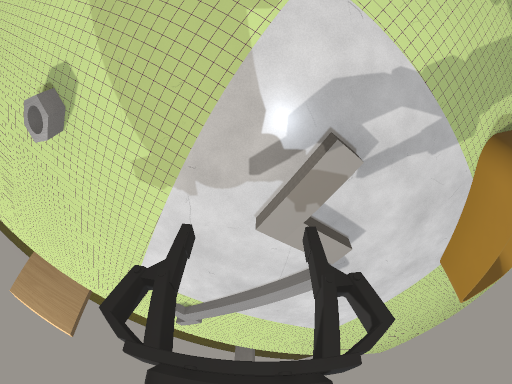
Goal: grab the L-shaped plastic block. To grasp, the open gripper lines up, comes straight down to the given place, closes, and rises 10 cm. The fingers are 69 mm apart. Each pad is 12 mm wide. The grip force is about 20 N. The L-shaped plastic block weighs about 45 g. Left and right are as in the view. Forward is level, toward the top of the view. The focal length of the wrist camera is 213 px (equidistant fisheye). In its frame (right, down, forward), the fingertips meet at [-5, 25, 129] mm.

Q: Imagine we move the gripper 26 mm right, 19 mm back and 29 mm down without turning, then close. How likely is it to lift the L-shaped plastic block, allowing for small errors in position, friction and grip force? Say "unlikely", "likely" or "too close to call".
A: too close to call
